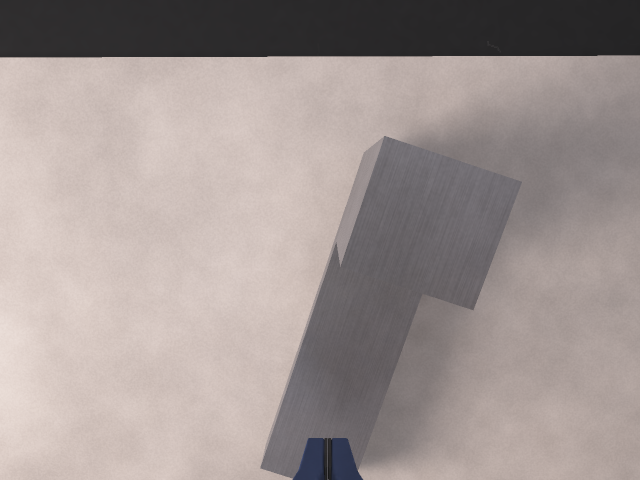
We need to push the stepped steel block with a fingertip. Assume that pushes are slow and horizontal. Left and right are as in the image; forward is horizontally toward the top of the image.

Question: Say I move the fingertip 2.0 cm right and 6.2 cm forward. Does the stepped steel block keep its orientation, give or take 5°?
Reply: Yes
